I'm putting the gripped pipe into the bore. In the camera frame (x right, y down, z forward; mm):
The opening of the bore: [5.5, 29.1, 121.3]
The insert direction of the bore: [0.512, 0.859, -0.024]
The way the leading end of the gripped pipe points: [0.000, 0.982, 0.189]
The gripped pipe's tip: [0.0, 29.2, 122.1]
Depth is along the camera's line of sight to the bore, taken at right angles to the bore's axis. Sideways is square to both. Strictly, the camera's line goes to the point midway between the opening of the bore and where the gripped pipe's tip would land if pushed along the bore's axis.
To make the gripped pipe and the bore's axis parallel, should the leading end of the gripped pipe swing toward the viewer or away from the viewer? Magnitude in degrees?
toward, 17 degrees

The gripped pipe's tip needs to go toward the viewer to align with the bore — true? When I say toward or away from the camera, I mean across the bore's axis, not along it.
yes

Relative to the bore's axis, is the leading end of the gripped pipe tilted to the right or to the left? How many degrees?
left, 29 degrees

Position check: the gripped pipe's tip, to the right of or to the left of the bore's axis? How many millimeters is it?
left, 4.7 mm
